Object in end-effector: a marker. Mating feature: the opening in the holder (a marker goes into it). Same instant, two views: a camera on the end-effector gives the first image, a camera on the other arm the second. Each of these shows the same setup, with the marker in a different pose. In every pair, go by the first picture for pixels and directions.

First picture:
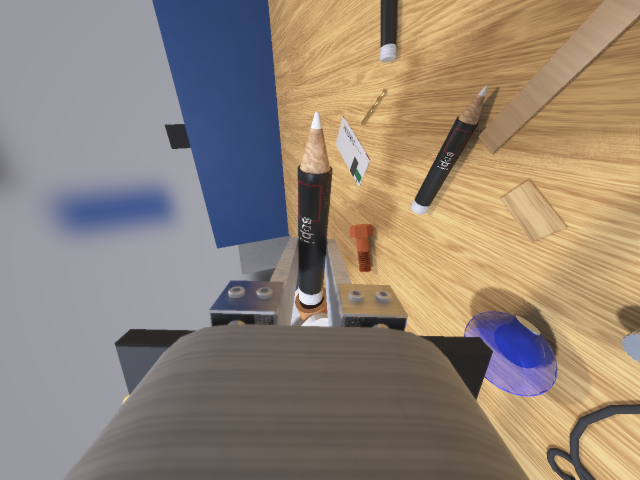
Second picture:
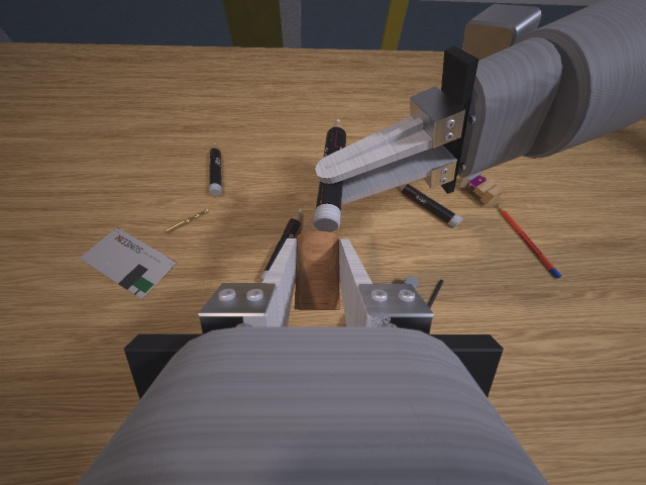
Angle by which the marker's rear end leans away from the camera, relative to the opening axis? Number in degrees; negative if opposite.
-5

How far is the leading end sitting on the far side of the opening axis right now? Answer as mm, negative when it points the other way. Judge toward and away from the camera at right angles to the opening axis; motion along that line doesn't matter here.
-5.3
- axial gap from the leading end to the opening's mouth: 8.1 mm

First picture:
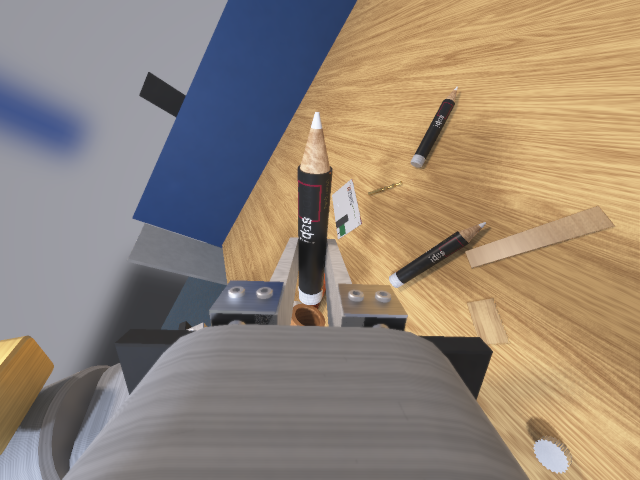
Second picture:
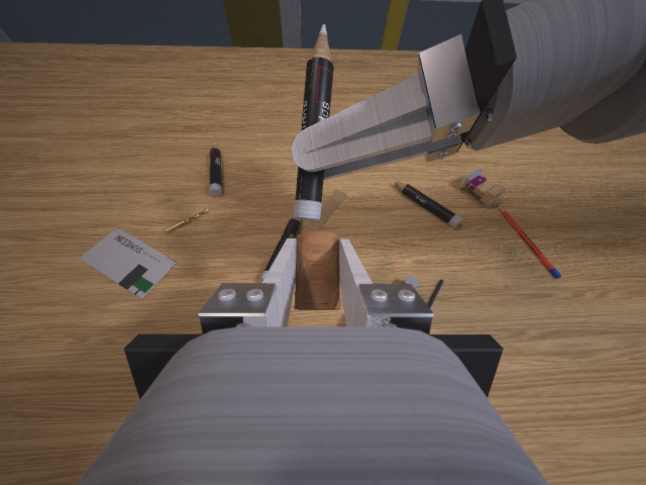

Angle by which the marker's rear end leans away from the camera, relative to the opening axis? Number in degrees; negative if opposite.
-17

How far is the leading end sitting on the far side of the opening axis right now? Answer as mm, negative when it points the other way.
5.7
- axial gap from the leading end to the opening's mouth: 12.3 mm

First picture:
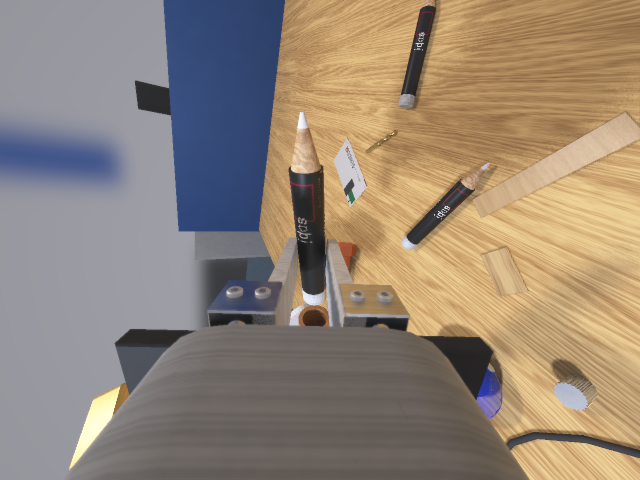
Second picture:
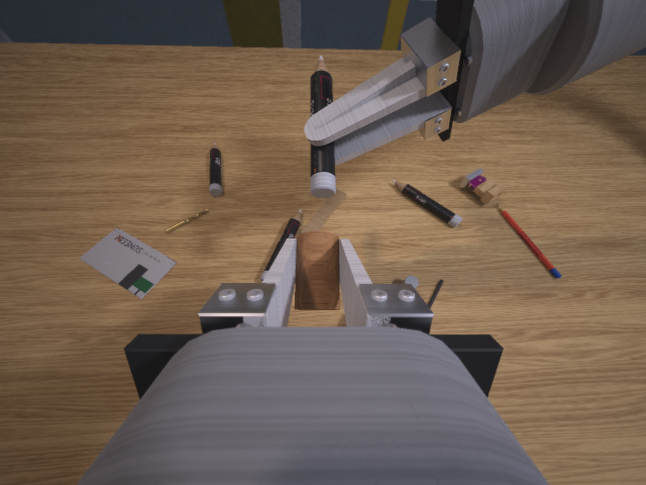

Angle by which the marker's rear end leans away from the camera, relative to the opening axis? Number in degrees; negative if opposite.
0

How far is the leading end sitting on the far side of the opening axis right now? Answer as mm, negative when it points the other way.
-3.3
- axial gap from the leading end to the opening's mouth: 30.2 mm

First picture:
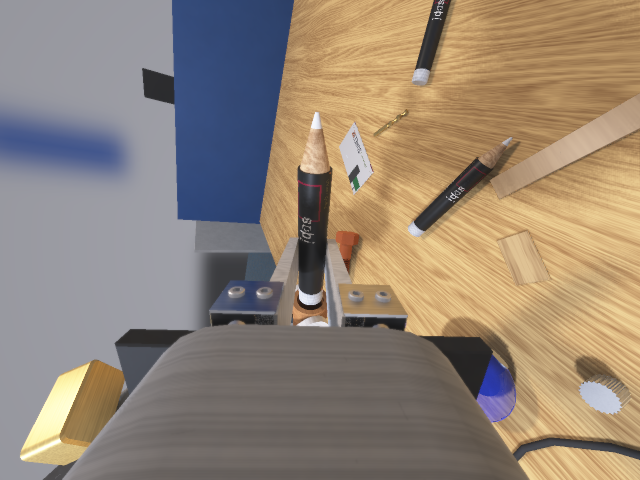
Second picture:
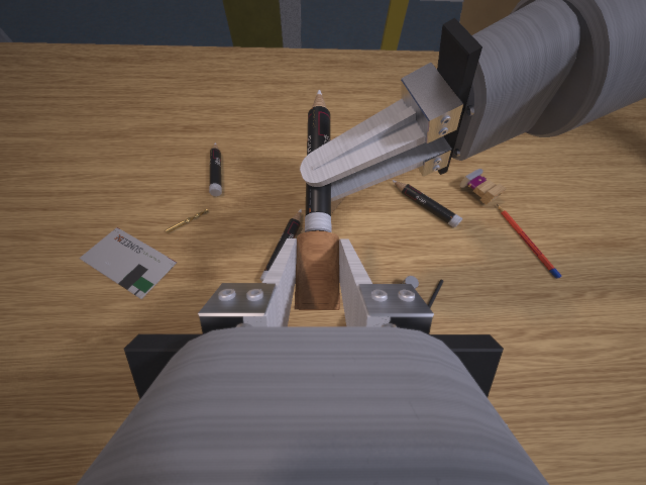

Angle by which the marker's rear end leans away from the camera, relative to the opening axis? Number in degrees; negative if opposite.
0

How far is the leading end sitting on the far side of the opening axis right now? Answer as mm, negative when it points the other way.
0.0
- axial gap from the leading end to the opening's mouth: 2.7 mm

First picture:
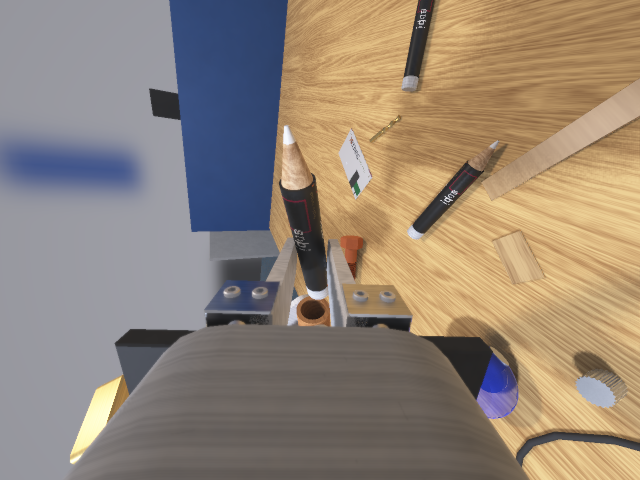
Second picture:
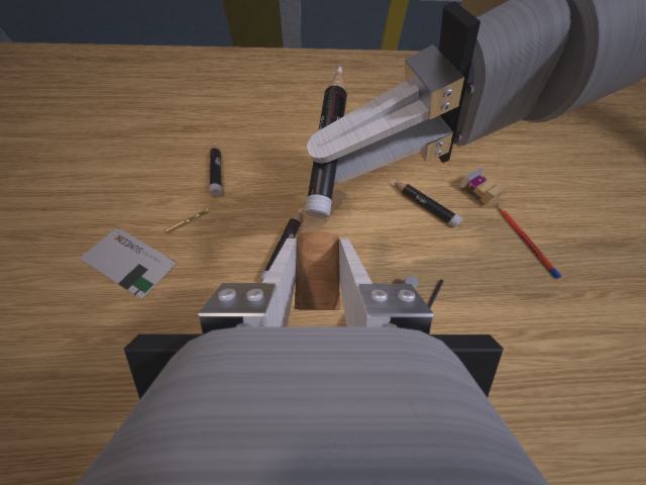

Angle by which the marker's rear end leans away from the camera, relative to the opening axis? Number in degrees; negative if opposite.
-10

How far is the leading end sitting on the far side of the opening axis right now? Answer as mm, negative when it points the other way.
2.4
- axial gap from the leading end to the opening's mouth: 18.1 mm

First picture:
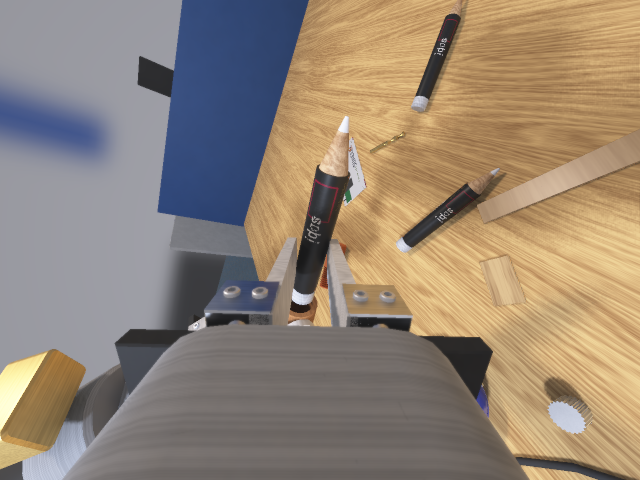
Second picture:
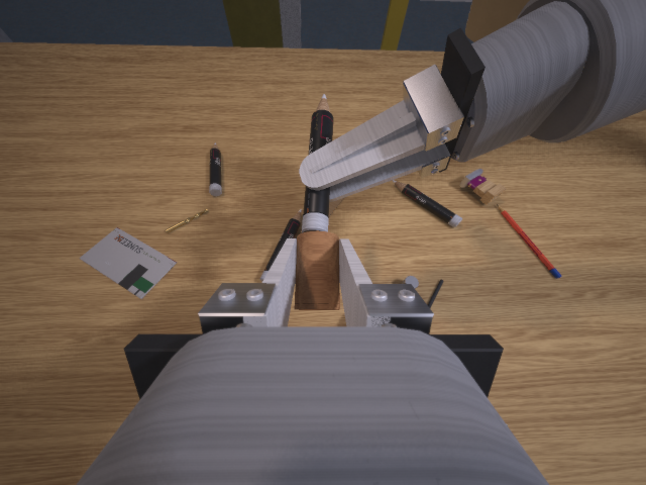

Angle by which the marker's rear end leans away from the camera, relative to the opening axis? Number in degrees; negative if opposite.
-2

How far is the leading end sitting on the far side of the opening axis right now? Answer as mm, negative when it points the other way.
2.8
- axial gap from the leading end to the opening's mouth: 3.3 mm
